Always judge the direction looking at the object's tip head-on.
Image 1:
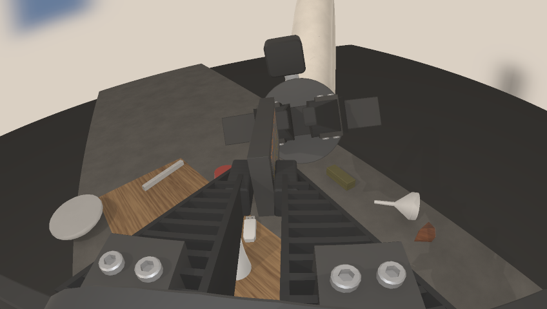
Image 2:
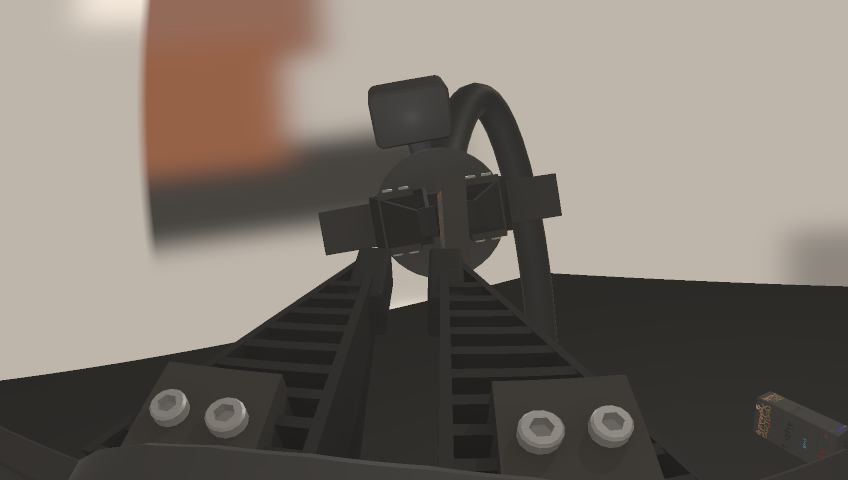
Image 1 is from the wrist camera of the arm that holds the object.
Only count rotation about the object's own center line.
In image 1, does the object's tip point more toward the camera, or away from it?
away

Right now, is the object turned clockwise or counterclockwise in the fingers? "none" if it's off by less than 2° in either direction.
clockwise

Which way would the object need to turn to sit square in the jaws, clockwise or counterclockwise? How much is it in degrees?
counterclockwise, 6°
